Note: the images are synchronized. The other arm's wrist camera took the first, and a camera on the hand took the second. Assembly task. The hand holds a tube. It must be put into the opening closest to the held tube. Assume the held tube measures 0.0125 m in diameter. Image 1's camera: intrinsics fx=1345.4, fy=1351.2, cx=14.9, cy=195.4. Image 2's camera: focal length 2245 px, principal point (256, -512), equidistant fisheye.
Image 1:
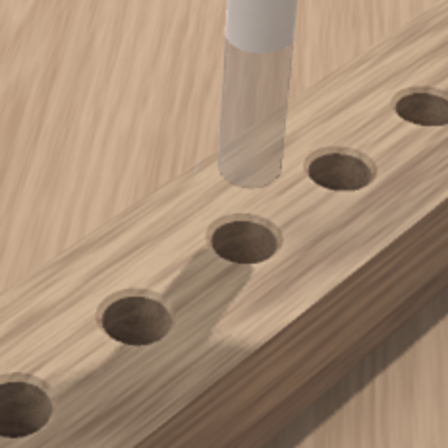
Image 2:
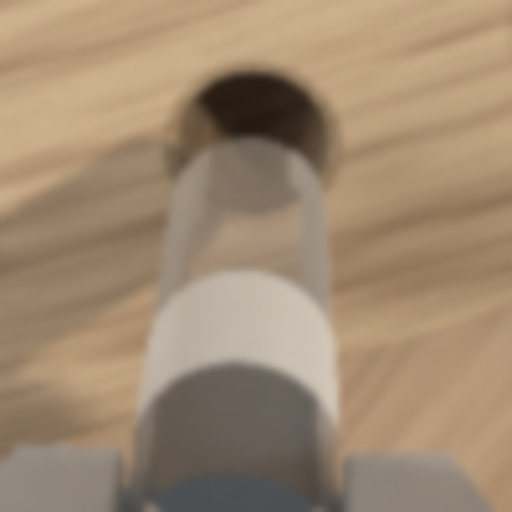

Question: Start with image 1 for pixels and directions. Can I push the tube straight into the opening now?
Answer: Yes. It's lined up and straight, so slide it straight in.
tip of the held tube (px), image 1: (249, 170)
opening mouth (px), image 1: (244, 238)
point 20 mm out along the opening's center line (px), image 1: (250, 161)
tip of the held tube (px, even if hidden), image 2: (249, 207)
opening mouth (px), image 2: (252, 147)
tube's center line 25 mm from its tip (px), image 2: (243, 319)
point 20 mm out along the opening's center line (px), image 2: (248, 219)
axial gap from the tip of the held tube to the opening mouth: 17.5 mm
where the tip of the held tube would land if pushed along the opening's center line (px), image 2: (252, 145)
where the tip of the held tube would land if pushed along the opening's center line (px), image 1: (243, 237)
